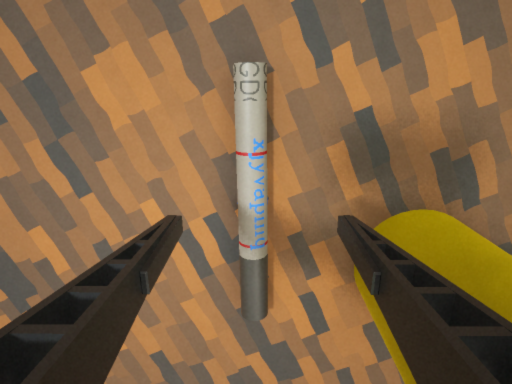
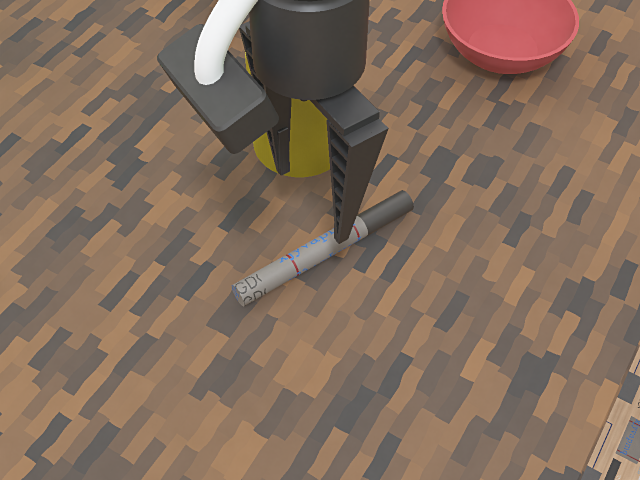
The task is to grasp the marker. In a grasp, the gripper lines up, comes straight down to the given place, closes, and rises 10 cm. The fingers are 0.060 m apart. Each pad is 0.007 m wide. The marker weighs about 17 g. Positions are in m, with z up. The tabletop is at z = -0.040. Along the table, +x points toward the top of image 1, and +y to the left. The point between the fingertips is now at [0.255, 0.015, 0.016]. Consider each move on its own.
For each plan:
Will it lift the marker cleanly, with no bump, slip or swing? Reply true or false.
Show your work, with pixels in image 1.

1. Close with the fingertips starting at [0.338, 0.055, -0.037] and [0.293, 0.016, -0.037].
Open fingertips: [175, 15] and [258, 114]
Their height above the table: 0.003 m
Way in: a finger hits the marker at [254, 122].
Answer: false

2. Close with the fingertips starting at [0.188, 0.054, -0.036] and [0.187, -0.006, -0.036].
Open fingertips: [195, 292] and [294, 294]
Their height above the table: 0.004 m
Way in: clear.
The fingers overlap it by 0.012 m from their tips.
Width at the pads: 0.016 m
Once gripped, the pads press on it head-on.
Weight: about 17 g
Center of mass: [252, 203], 0.060 m horizontally from the middle of where it's gripped
The pads can hold that.
Answer: true

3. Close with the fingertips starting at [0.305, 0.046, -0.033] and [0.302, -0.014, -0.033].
Open fingertips: [195, 89] and [318, 96]
Their height above the table: 0.007 m
Way in: clear.
The fingers overlap it by 0.009 m from their tips.
Width at the pads: 0.015 m
Once gripped, the pads press on it head-on.
Weight: about 17 g
Center of mass: [252, 203], 0.057 m horizontally from the middle of where it's gripped
The pads can hold that.
Answer: true

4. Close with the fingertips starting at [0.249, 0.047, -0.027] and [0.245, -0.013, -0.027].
Open fingertips: [197, 203] and [312, 209]
Their height above the table: 0.013 m
Way in: clear.
The fingers overlap it by 0.003 m from their tips.
They meet a corner or a slope.
That's too steep for friction to hold.
Answer: false

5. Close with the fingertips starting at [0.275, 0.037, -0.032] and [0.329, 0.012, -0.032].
Open fingertips: [216, 151] and [266, 35]
Their height above the table: 0.008 m
Way in: clear.
The fingers overlap it by 0.008 m from their tips.
They meet a corner or a slope.
That's too steep for friction to hold.
Answer: false

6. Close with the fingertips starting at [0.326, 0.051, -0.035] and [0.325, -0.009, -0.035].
Open fingertips: [185, 44] and [311, 45]
Their height above the table: 0.005 m
Way in: clear.
Between the pads: nothing. They close 0.005 m to the side of it.
Answer: false
